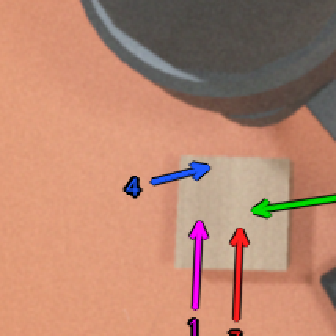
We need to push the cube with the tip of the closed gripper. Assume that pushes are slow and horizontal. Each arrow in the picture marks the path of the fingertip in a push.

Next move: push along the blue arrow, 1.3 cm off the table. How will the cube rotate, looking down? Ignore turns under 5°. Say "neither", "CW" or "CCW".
CW
